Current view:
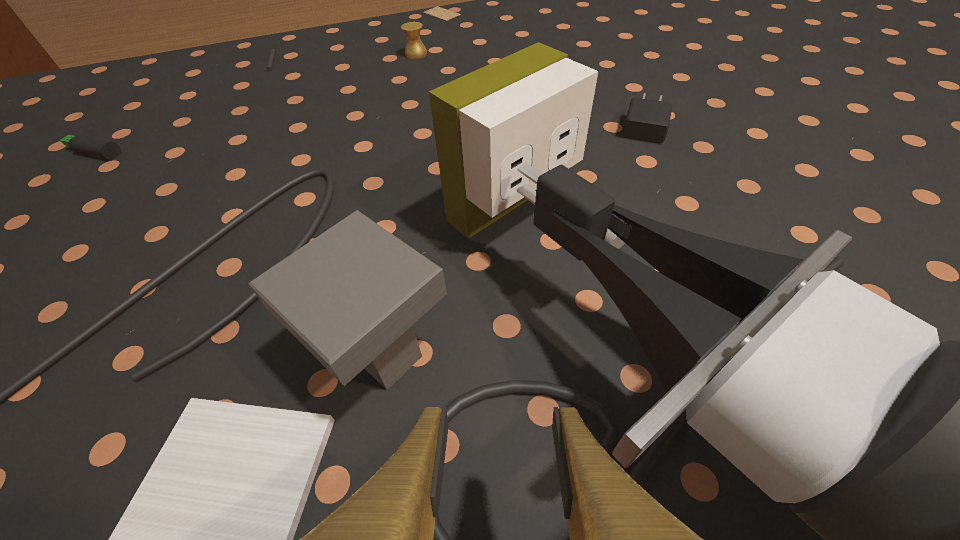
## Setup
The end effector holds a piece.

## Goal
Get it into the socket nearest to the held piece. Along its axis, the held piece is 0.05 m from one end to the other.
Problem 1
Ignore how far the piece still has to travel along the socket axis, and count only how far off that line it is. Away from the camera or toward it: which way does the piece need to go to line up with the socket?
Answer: away
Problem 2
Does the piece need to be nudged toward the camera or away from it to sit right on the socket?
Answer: Away from it
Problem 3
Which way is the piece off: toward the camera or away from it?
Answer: Toward the camera, 5.2 mm.
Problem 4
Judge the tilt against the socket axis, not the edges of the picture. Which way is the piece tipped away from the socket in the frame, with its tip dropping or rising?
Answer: rising
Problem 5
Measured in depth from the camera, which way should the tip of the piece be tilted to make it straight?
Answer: Toward the camera
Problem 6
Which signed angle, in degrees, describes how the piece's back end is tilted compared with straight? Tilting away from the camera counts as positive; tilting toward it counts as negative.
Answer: -2°
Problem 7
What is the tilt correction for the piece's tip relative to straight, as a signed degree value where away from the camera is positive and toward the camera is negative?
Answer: -2°
